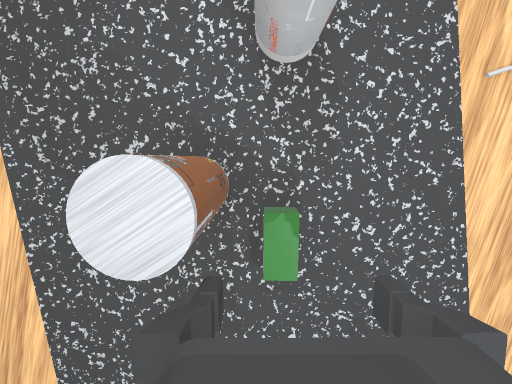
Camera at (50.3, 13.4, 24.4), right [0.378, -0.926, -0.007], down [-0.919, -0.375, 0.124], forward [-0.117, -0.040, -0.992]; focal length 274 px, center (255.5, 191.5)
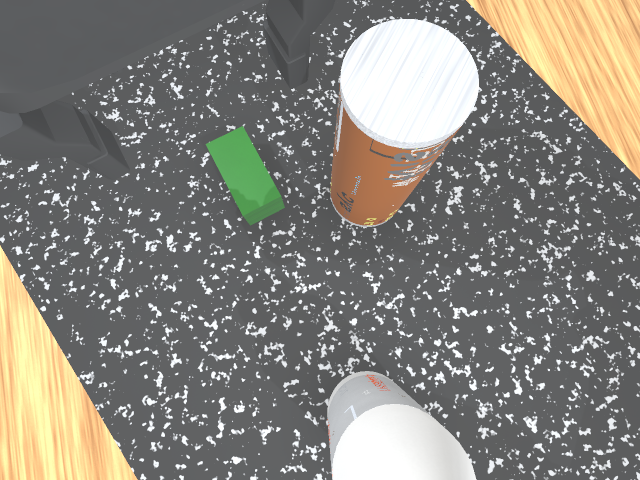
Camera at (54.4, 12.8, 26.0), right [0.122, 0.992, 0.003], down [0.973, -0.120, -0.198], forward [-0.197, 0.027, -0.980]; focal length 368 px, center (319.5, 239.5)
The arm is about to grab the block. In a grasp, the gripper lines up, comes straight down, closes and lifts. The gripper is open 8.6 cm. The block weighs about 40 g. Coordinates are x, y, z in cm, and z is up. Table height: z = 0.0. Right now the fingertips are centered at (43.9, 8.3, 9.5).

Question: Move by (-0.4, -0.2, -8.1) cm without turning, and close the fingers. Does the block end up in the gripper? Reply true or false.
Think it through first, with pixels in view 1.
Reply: Open fingertips: (235, 254) and (334, 253)
Their height above the table: 1.4 cm
Way in: clear.
The fingers overlap it by 1.3 cm from their tips.
Width at the pads: 2.8 cm
Once gripped, the pads press on it head-on.
Weight: about 40 g
Center of mass: (280, 242), 1.1 cm horizontally from the middle of where it's gripped
The pads can hold that.
Answer: true
